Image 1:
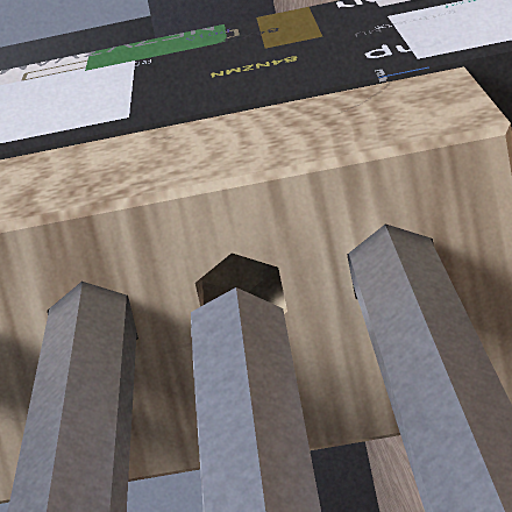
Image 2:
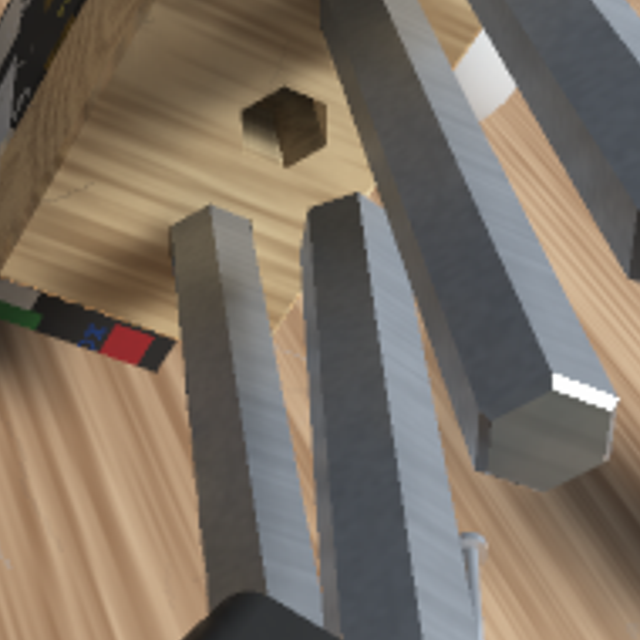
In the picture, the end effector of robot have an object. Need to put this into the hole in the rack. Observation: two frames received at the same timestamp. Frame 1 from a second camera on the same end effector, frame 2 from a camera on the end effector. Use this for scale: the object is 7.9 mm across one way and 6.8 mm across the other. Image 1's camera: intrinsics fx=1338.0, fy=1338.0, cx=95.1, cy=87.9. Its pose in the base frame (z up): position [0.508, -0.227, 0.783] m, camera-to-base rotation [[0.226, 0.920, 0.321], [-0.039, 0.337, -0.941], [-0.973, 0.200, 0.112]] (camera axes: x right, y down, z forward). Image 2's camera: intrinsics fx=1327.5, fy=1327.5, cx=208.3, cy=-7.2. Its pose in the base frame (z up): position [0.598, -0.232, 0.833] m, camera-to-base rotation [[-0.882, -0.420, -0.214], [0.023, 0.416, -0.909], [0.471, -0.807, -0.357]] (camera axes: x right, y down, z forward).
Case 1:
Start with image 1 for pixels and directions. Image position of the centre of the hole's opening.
x=241, y=297
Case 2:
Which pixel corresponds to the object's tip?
x=236, y=329
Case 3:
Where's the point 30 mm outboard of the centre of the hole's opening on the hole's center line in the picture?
x=265, y=497
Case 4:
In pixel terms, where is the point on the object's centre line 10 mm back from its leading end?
x=247, y=411
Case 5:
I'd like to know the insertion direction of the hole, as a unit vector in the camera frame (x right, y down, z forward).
[0.05, -0.27, 0.96]
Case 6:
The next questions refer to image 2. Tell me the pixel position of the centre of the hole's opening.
x=284, y=128
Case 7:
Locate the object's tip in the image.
x=348, y=232
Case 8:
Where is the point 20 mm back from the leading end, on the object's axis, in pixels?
x=371, y=413
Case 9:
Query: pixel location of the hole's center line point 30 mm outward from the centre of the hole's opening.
x=349, y=383
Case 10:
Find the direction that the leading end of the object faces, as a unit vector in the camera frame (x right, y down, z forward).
[0.03, -0.39, 0.92]
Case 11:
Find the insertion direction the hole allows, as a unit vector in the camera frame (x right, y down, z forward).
[-0.09, -0.45, 0.89]
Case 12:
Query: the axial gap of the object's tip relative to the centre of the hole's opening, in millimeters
13 mm
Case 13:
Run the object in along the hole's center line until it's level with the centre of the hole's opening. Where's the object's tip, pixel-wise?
x=320, y=139
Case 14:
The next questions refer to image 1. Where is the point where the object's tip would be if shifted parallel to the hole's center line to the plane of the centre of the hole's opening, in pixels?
x=229, y=261
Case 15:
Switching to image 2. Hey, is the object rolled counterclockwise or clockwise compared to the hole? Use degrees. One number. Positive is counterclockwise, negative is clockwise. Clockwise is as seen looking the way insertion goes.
-9
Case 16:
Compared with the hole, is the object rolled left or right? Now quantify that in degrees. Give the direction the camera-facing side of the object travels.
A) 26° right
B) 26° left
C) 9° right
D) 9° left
C
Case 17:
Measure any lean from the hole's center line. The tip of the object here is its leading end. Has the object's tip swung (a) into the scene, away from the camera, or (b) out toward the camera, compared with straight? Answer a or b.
a
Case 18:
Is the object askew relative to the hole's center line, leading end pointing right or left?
right
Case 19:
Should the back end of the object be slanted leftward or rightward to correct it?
It should be slanted rightward.
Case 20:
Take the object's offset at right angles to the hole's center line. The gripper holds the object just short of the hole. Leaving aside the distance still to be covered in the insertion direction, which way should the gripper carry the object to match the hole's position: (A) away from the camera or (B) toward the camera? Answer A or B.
B
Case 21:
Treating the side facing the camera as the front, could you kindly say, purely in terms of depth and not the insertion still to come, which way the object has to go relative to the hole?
Toward the front
